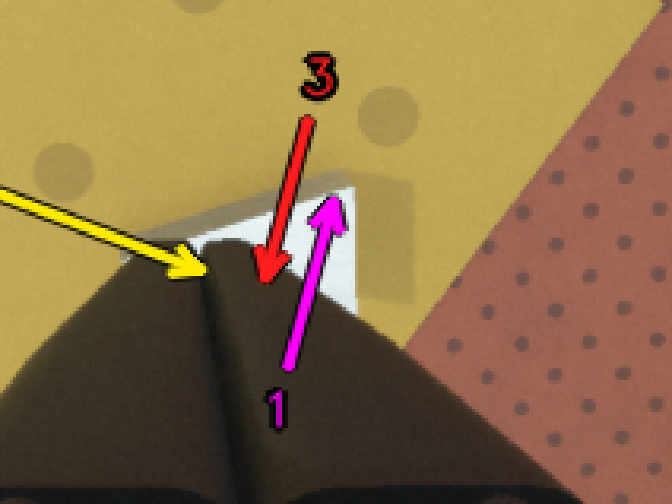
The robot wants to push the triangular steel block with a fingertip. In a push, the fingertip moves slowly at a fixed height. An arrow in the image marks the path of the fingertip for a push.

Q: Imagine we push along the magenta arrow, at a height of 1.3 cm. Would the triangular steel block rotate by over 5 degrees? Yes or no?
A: Yes

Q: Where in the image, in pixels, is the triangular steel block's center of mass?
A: [271, 244]

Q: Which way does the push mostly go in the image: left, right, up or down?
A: up
